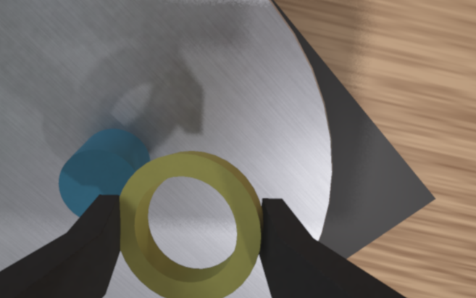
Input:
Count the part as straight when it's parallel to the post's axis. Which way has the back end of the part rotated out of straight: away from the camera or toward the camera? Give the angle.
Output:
Toward the camera, 9°
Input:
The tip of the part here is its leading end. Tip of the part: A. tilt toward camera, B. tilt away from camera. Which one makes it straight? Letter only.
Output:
A
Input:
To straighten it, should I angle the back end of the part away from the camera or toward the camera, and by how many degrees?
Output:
Away from the camera, 9 degrees
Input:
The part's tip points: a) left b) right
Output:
b
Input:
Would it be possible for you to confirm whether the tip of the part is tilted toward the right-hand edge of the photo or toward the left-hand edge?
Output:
It is tilted toward the right-hand edge.
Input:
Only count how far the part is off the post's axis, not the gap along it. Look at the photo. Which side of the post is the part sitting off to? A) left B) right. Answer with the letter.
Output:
B
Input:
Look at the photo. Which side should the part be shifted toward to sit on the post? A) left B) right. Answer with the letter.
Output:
A
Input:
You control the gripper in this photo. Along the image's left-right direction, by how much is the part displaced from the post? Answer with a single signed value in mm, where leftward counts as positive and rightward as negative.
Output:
-25.8 mm
